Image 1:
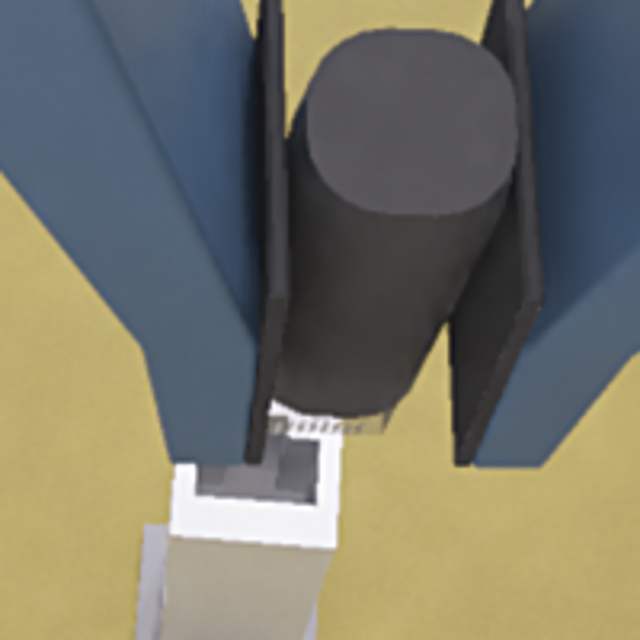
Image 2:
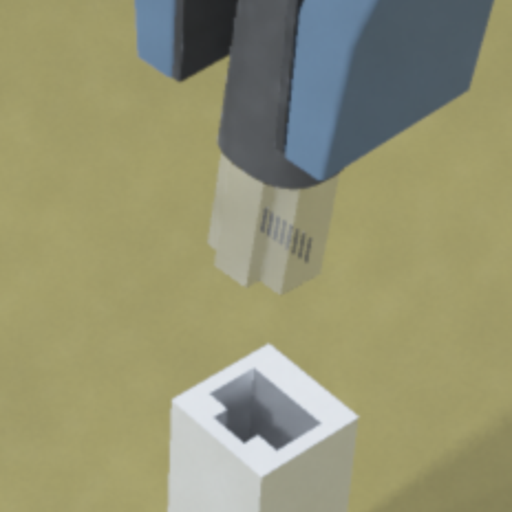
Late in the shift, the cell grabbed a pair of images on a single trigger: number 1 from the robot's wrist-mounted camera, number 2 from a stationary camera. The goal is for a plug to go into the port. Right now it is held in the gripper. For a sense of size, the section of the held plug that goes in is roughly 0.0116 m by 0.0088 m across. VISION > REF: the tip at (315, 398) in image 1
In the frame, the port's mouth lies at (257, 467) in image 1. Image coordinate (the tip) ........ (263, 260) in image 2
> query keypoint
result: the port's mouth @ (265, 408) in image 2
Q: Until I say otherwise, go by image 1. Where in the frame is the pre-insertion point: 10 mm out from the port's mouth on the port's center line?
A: (266, 427)

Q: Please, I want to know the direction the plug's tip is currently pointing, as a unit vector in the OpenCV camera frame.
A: [-0.06, 0.19, 0.98]

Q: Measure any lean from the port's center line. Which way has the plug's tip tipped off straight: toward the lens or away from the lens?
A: Away from the lens, by 6.5°.

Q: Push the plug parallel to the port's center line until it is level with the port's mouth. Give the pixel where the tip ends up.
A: (293, 484)

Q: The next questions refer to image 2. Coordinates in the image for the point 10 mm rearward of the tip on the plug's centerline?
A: (275, 190)

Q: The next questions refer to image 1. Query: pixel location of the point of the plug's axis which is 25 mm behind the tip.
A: (350, 298)

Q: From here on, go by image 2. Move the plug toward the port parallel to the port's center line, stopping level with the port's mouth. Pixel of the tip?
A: (254, 386)

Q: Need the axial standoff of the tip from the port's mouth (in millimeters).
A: 20

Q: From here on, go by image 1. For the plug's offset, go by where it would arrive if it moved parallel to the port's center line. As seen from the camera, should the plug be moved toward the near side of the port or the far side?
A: far

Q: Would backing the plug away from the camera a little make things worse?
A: No

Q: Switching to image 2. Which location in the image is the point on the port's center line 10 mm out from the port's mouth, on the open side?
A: (269, 348)

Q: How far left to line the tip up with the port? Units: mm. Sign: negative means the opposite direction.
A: -1

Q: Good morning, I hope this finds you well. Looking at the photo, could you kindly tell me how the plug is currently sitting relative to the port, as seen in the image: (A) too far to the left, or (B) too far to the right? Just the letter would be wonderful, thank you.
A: A

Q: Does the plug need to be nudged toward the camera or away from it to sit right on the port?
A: Toward it

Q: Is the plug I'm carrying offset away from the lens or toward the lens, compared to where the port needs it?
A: It's offset away from the lens.

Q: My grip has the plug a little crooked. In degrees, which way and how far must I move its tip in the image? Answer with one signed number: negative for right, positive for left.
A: -4.6°

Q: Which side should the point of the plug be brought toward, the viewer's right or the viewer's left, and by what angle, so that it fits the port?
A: The viewer's right, 4.6°
